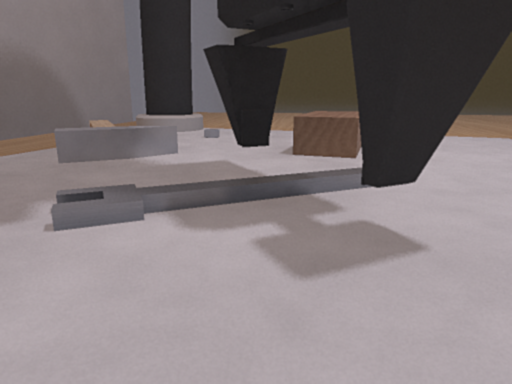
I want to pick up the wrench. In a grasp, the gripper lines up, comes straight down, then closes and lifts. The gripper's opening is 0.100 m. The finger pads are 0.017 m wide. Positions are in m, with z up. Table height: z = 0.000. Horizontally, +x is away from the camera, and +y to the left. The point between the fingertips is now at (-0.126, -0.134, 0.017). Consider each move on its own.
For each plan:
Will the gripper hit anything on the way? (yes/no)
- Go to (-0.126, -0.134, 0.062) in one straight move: no
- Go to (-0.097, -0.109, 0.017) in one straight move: no
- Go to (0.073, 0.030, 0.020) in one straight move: yes
